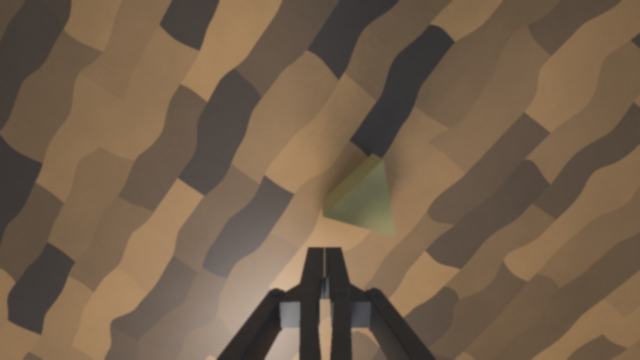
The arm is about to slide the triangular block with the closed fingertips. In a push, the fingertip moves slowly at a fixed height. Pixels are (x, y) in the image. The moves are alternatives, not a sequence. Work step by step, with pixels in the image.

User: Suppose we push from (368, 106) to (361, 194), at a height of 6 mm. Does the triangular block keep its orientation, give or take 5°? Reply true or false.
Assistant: Center of mass: (362, 197)
The line of the push goes through the center of mass.
The fingertip meets that side 47° from head-on, so it slides along it, and the force ends up left of the center of mass.
That turns it clockwise.
Answer: false

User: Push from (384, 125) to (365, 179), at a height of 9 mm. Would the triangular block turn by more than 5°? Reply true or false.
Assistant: Center of mass: (362, 197)
Looking along the push, its line passes 1 mm right of the center of mass.
That leaves almost no lever to turn it.
Answer: false

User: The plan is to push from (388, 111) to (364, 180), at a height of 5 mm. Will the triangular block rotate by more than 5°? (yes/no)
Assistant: Center of mass: (362, 197)
The line of the push goes through the center of mass.
That leaves almost no lever to turn it.
Answer: no

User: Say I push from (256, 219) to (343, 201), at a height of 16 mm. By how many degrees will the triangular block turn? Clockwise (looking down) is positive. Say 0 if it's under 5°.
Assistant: Center of mass: (362, 197)
The line of the push goes through the center of mass.
That leaves almost no lever to turn it.
Answer: 0

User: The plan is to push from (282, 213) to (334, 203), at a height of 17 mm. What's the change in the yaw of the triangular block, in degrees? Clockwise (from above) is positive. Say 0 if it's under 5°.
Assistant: Center of mass: (362, 197)
Looking along the push, its line passes 1 mm left of the center of mass.
That leaves almost no lever to turn it.
Answer: 0

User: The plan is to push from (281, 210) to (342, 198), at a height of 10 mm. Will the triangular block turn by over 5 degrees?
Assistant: Center of mass: (362, 197)
The line of the push goes through the center of mass.
That leaves almost no lever to turn it.
Answer: No
